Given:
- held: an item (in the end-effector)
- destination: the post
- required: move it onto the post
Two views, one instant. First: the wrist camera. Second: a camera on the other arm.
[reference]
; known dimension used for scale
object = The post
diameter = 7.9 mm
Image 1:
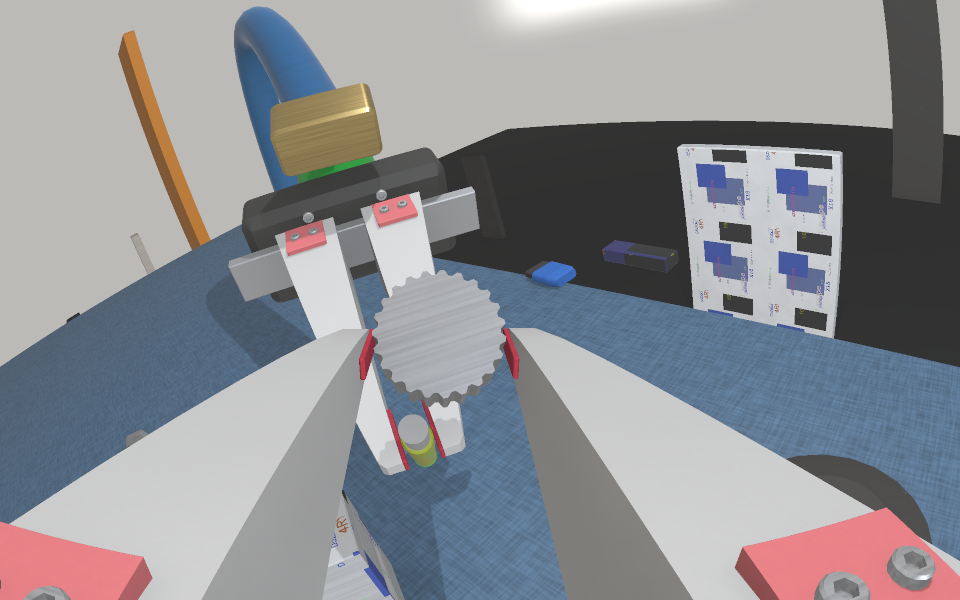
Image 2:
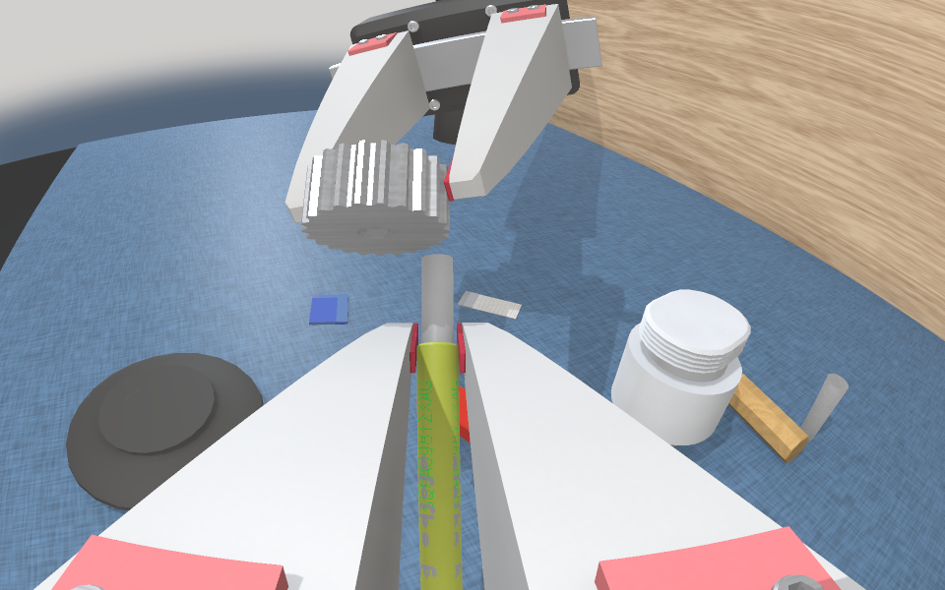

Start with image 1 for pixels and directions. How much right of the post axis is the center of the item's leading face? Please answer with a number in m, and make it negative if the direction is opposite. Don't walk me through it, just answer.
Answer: 0.0064

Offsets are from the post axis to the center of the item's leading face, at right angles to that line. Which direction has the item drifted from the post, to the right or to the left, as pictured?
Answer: It has drifted to the right.

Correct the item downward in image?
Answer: Yes

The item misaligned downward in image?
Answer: No

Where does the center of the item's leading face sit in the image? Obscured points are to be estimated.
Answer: [439, 347]

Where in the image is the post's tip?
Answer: [413, 429]

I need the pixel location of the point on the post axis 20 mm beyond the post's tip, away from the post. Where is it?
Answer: [408, 418]

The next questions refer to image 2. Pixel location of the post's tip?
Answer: [437, 258]

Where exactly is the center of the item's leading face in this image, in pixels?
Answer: [375, 232]

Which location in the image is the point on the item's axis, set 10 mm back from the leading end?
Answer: [377, 191]

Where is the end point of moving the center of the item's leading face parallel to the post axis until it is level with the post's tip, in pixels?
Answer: [375, 233]

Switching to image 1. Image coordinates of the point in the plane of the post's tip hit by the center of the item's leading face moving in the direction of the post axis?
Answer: [439, 347]
